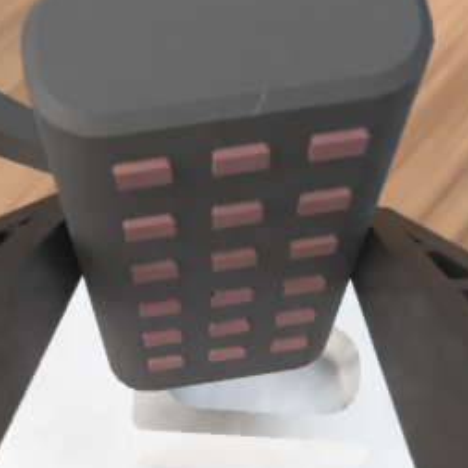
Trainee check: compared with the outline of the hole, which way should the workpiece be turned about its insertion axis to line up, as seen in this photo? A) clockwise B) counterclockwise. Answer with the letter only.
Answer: A
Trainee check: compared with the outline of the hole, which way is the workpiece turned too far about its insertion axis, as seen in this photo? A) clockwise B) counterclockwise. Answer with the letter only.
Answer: B
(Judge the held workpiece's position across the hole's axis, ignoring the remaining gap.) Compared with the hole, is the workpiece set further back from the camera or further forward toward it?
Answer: Further forward
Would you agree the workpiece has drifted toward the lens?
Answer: Yes
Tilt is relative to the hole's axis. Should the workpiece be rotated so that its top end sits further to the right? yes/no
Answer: yes
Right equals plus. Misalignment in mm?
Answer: -8.6 mm
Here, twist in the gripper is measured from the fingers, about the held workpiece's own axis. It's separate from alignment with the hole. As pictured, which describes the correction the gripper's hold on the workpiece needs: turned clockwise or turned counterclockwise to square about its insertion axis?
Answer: It needs to be turned clockwise.
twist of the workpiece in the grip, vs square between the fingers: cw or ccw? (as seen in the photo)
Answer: ccw
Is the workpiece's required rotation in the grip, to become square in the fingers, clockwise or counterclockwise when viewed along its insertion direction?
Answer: Clockwise
